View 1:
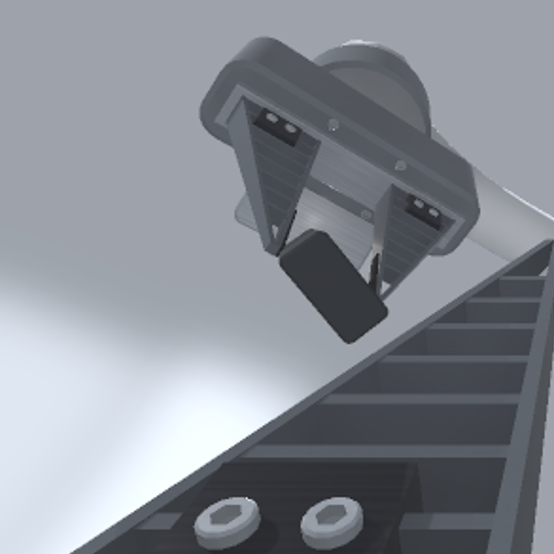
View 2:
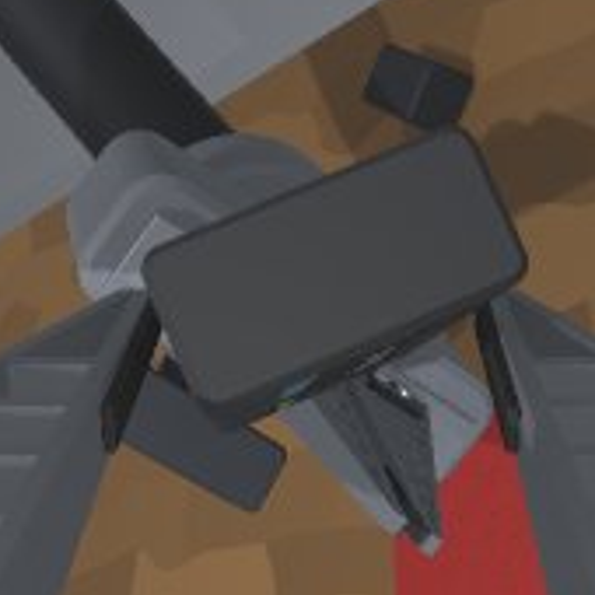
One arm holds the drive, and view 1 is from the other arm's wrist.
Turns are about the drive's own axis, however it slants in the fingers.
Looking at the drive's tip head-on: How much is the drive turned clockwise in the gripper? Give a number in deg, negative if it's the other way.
+24
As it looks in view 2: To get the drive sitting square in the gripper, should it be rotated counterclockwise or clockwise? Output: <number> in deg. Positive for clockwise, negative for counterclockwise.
+24
